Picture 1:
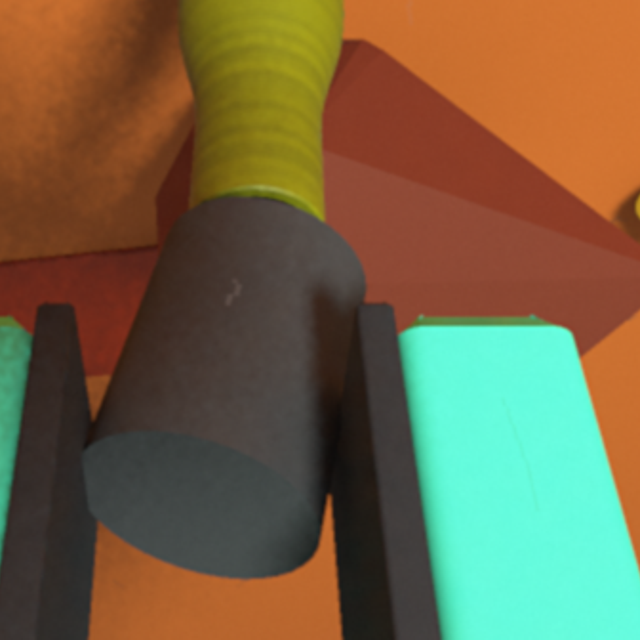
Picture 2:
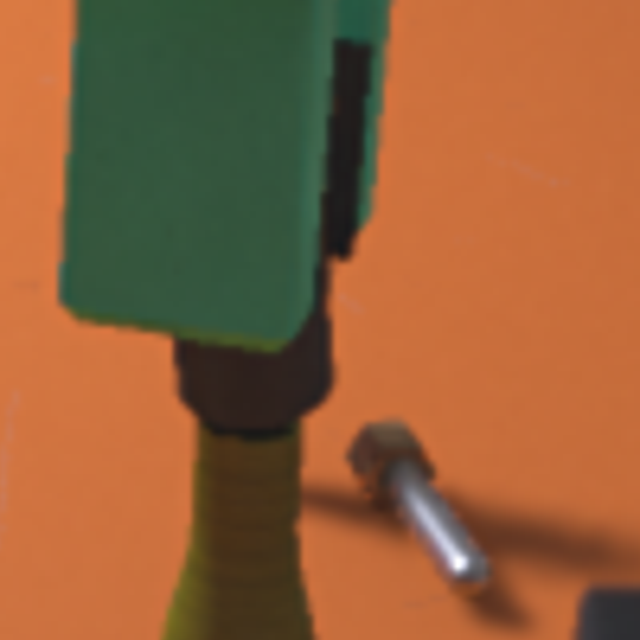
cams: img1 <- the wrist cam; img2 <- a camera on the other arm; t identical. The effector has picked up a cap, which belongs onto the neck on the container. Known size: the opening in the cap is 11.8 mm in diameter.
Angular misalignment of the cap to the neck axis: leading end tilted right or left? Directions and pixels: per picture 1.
Right
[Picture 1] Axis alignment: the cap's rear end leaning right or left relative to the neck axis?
Left
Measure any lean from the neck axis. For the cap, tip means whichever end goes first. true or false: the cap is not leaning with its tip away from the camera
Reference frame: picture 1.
false
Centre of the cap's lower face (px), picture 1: (263, 270)
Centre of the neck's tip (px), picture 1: (256, 233)
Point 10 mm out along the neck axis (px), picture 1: (254, 340)
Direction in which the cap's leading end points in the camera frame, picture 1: [0.25, -0.61, 0.76]
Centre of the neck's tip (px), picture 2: (250, 418)
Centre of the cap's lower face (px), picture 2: (255, 385)
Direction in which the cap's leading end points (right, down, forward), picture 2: [0.07, 0.89, 0.46]
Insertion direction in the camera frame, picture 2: [-0.05, 0.96, 0.29]
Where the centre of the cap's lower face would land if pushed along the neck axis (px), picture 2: (254, 416)
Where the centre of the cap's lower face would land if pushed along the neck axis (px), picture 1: (264, 236)
